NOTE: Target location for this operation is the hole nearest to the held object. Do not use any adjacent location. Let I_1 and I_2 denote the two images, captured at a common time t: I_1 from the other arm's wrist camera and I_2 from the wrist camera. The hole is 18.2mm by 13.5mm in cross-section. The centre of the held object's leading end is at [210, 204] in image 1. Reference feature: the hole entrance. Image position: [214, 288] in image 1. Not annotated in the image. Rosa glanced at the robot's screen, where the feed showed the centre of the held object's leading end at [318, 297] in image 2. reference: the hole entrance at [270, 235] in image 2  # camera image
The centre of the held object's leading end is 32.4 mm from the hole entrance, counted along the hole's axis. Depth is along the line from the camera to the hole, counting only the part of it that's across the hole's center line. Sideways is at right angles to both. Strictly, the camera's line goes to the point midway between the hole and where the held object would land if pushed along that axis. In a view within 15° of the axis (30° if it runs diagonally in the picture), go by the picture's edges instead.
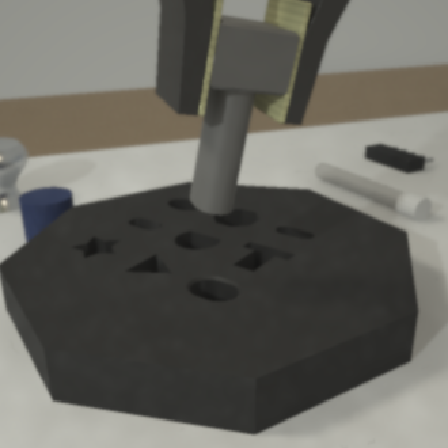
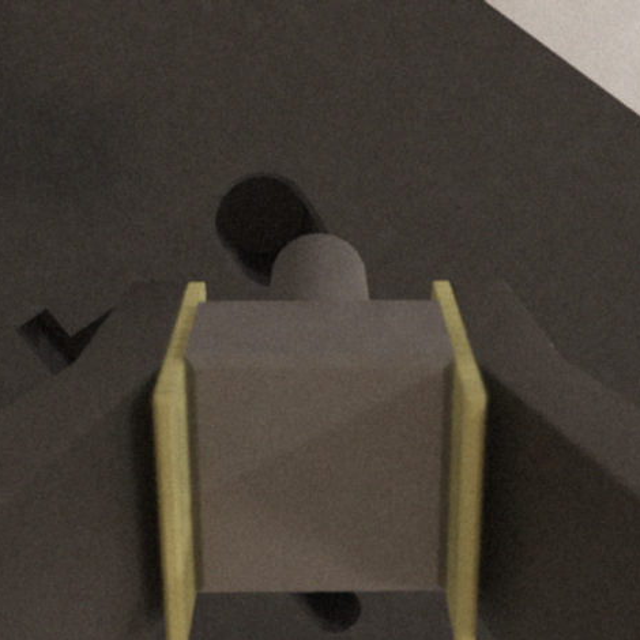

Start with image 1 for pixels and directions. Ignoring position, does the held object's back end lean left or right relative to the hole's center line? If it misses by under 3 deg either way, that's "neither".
right

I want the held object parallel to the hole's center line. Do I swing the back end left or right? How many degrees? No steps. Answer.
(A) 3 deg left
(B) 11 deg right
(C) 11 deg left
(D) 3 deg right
C

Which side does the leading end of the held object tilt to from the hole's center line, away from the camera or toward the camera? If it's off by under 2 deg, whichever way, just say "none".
none

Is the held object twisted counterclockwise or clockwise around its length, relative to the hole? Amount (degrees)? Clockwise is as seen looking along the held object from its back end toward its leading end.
33 deg clockwise

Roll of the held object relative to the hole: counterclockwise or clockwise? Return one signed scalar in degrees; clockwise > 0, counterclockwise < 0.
33

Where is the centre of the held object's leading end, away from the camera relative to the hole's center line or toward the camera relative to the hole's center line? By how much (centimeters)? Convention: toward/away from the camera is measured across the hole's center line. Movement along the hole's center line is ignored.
0.3 cm toward

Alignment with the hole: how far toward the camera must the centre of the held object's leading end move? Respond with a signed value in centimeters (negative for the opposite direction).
-0.3
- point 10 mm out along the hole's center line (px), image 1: [213, 262]
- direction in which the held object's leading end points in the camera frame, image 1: [-0.17, 0.90, 0.41]
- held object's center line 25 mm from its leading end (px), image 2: [319, 363]
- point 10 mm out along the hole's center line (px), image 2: [280, 257]
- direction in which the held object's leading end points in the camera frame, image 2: [-0.02, -0.37, 0.93]
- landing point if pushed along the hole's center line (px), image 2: [279, 220]
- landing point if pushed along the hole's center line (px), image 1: [212, 291]

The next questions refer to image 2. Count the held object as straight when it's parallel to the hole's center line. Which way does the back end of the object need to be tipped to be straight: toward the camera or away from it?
The back end needs to be tipped away from the camera.

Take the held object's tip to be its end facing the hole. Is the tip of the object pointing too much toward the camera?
No
